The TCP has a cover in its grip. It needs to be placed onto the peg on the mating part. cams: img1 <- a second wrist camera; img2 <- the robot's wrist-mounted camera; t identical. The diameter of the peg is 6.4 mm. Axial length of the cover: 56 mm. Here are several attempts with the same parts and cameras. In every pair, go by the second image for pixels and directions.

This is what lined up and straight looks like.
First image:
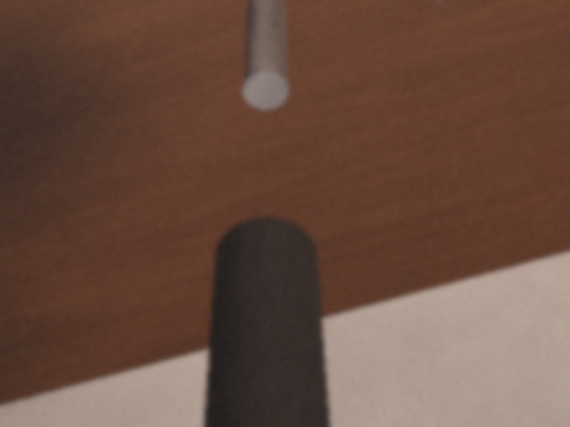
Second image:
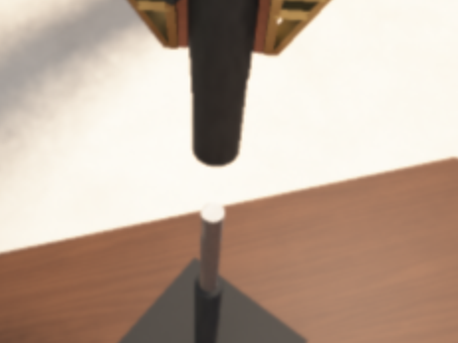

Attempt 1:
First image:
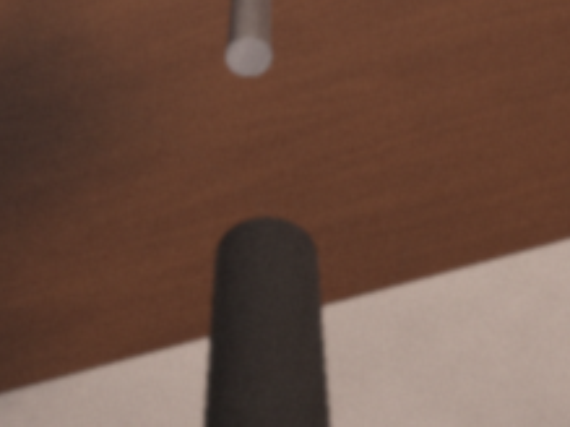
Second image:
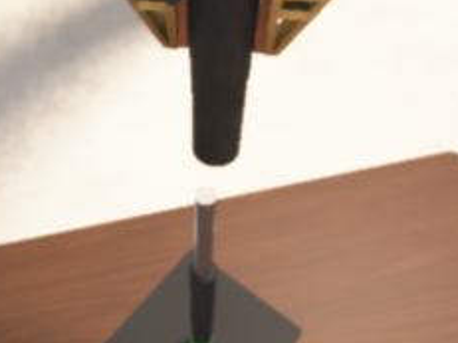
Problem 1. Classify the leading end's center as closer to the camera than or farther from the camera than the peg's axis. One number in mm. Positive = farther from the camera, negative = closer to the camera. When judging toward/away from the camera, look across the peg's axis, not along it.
-6
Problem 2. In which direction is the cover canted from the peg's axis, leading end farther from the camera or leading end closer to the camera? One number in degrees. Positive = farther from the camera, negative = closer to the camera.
0
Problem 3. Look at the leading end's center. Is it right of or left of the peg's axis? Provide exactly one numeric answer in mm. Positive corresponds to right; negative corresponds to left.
2

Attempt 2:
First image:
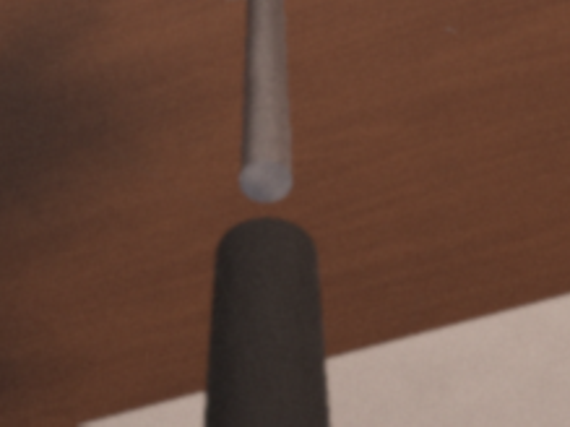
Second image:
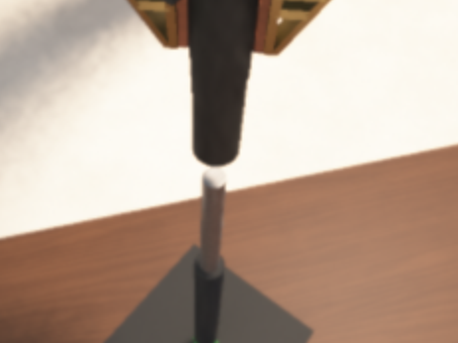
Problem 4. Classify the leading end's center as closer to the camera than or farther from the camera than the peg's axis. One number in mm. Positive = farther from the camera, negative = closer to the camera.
0
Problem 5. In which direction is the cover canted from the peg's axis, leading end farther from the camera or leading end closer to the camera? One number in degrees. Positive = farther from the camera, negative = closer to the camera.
0
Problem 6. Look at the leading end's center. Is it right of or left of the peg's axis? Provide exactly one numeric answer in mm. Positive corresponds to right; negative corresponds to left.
0

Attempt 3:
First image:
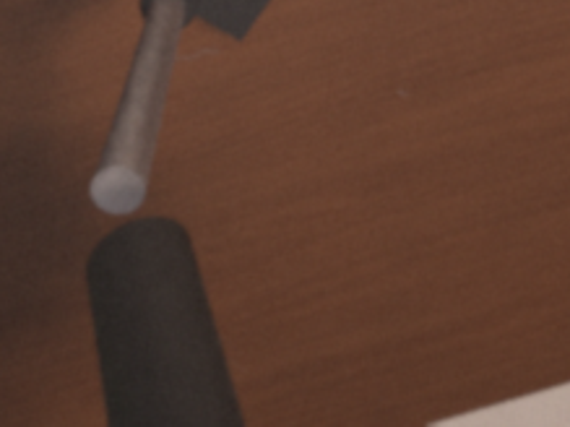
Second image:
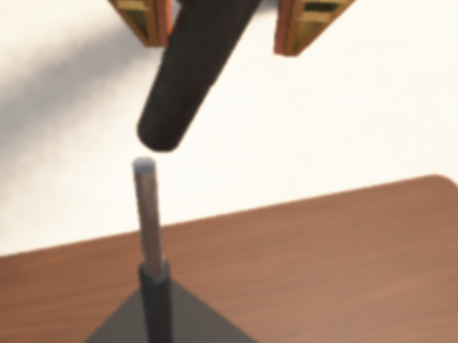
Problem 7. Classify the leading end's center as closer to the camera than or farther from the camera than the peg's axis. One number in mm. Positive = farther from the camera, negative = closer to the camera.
-1
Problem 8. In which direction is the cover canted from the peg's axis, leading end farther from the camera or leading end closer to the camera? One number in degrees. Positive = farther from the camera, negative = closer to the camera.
14
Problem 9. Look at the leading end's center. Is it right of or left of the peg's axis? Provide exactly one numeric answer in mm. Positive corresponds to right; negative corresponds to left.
4
